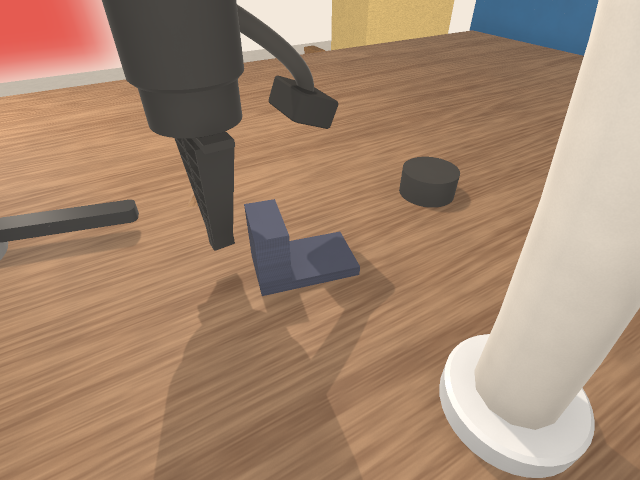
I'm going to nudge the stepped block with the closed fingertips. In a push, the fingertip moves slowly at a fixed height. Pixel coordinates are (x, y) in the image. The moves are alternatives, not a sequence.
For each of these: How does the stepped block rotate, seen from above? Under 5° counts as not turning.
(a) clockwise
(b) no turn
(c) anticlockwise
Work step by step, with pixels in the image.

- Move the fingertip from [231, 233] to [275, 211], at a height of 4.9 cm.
Center of mass: [283, 250]
Looking along the push, its line passes 2.4 cm left of the center of mass.
Pushing on the left turns it clockwise.
Answer: a

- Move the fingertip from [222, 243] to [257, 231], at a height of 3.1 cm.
Center of mass: [283, 250]
Looking along the push, its line passes 2.9 cm left of the center of mass.
Pushing on the left turns it clockwise.
Answer: a

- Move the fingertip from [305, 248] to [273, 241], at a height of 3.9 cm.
Center of mass: [283, 250]
Looking along the push, its line passes 0.8 cm left of the center of mass.
Pushing on the left turns it clockwise.
Answer: a
